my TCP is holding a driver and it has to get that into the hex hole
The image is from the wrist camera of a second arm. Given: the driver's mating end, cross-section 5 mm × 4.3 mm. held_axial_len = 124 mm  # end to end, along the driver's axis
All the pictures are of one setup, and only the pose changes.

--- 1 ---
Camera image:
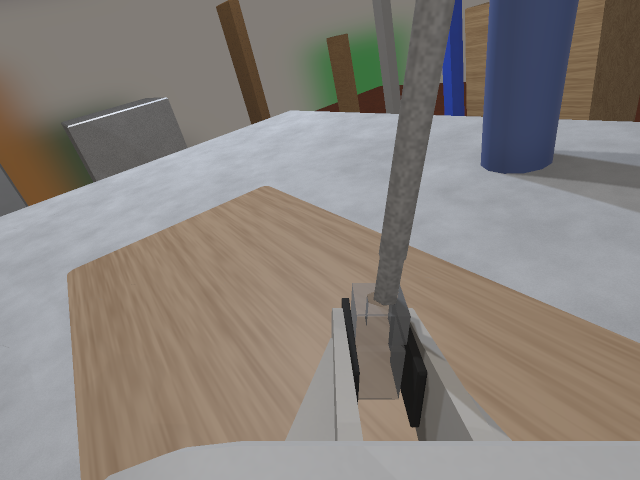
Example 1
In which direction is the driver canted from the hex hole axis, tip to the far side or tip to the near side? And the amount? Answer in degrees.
Far side, 0.3°
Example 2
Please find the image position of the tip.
(385, 299)
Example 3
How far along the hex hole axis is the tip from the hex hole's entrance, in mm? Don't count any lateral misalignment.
0 mm

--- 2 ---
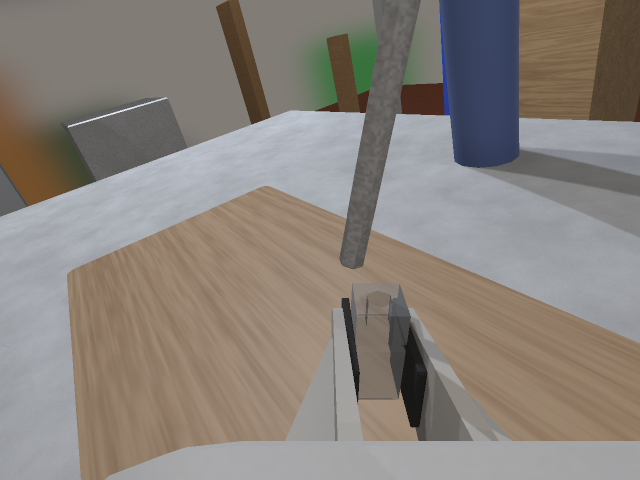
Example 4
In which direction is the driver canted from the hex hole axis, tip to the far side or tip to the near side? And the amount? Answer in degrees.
Near side, 3.7°
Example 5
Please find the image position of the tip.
(350, 263)
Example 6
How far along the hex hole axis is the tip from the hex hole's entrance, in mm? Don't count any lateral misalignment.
6 mm

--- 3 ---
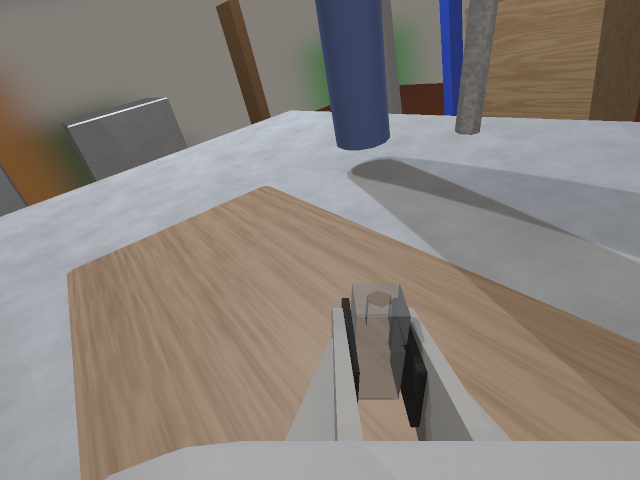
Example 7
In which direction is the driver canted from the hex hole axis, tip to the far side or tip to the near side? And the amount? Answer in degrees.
Near side, 0.6°
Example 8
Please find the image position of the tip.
(466, 132)
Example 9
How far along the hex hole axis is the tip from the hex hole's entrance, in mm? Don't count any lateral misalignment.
28 mm

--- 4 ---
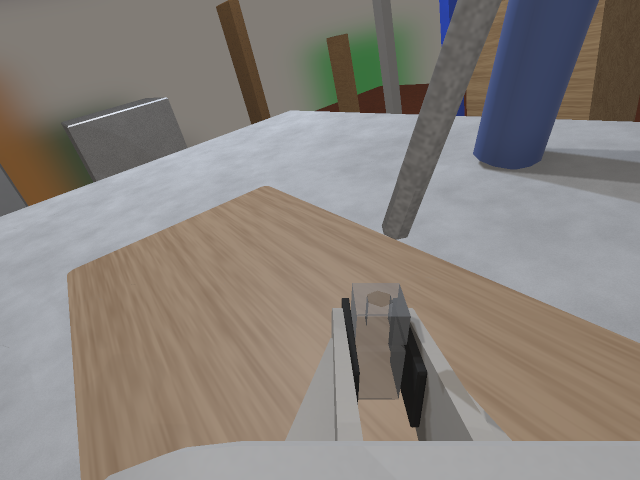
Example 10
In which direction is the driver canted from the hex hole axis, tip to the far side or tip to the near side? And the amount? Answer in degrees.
Far side, 6.0°
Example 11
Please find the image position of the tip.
(393, 232)
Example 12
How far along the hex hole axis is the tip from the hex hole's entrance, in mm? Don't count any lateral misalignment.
15 mm

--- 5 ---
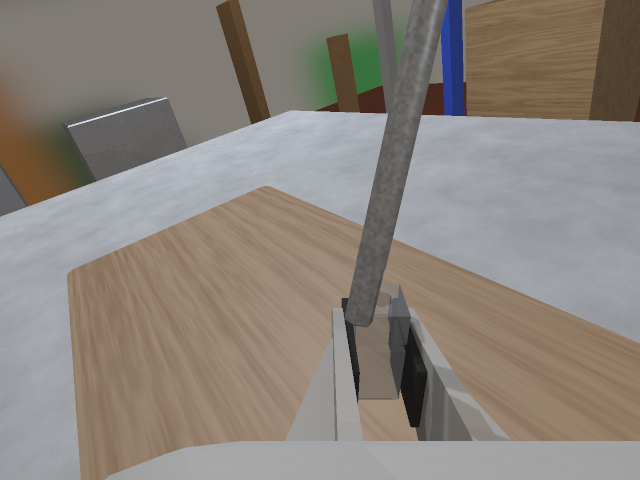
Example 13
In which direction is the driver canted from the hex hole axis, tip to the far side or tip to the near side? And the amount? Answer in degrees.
Near side, 18.3°
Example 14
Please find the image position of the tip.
(358, 321)
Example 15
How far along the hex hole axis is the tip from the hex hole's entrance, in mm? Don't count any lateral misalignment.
2 mm

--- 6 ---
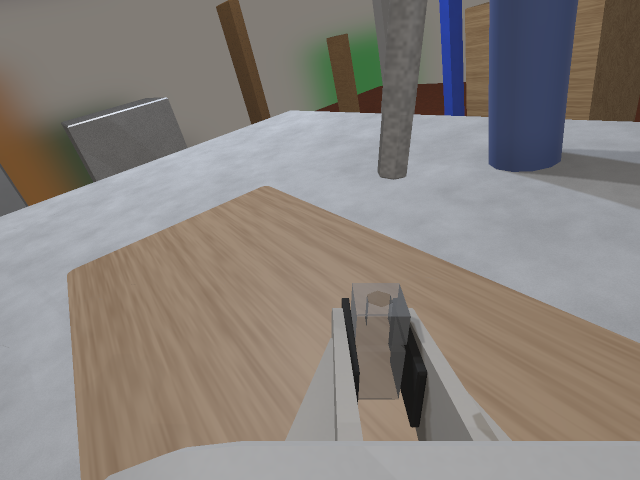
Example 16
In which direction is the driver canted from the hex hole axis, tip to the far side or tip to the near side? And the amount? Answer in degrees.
0.0°
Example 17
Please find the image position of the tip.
(391, 175)
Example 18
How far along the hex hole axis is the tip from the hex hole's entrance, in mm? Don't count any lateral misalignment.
25 mm

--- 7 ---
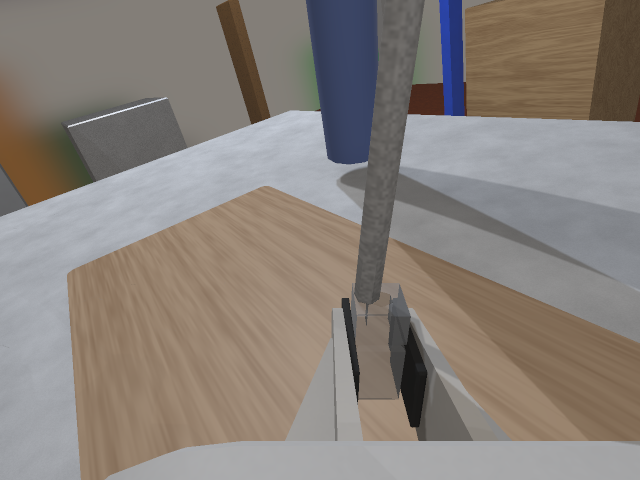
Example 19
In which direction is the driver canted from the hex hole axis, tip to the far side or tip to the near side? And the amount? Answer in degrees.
Far side, 2.5°
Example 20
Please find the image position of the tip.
(366, 297)
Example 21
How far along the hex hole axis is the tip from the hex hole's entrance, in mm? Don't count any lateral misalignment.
0 mm

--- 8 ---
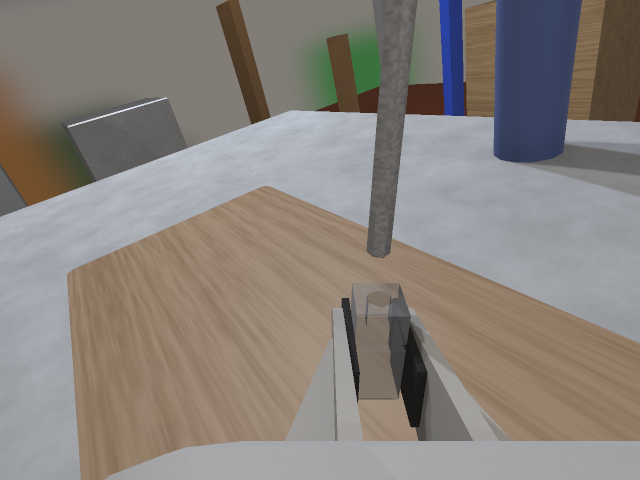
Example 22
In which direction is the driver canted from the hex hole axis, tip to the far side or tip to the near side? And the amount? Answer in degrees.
Near side, 4.3°
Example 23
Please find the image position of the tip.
(378, 253)
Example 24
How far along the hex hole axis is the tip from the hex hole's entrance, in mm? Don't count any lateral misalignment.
5 mm
